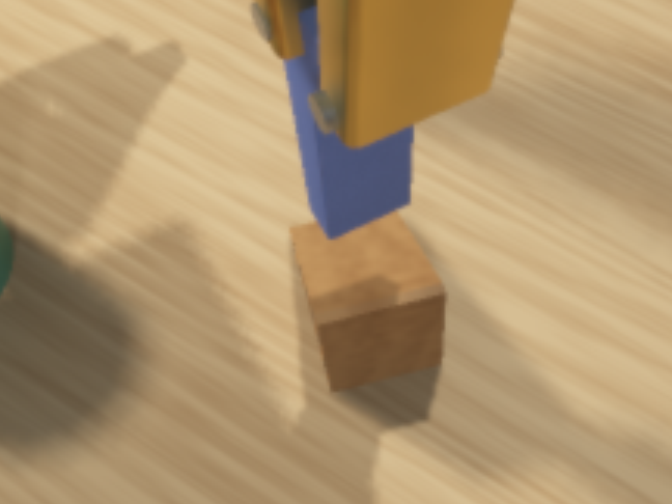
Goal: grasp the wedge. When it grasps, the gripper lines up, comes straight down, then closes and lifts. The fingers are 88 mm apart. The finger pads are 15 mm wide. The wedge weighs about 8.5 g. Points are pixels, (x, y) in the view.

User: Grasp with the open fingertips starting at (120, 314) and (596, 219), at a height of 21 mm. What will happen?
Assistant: It's held firmly, and lifts cleanly.
